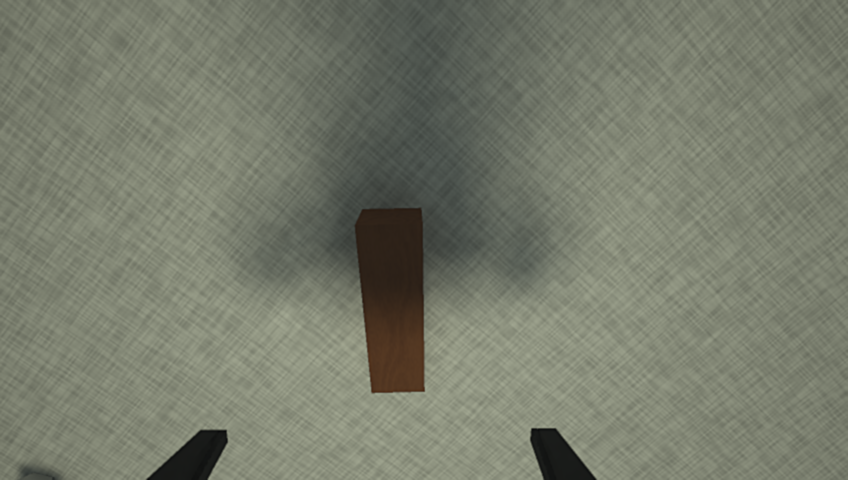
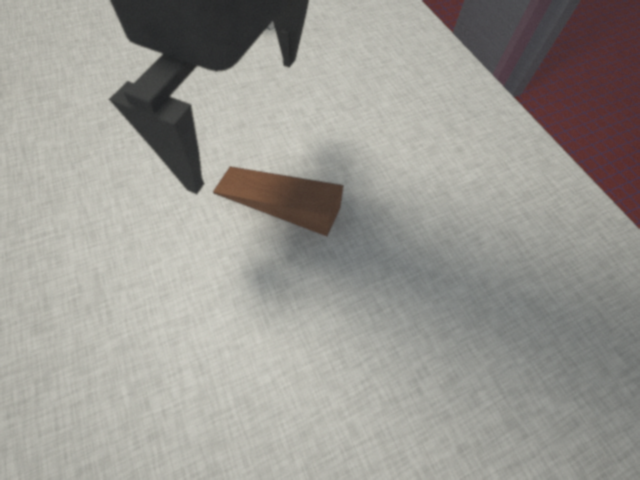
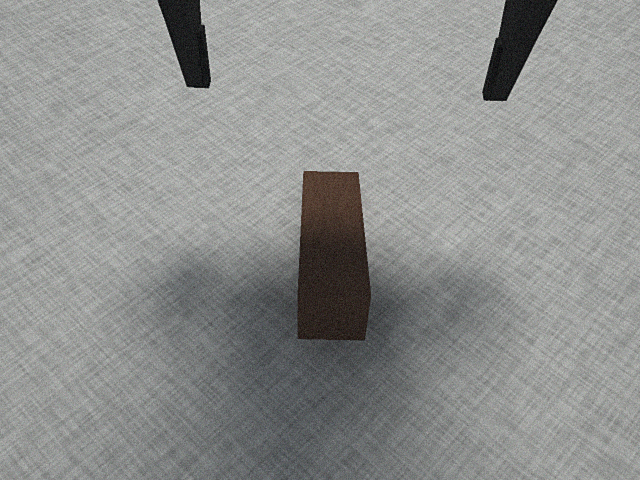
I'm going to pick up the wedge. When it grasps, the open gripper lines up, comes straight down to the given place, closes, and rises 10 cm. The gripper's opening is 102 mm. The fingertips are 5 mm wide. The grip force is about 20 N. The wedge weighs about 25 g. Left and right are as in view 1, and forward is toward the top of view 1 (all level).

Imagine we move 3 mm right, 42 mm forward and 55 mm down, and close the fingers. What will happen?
It's held firmly, and lifts cleanly.
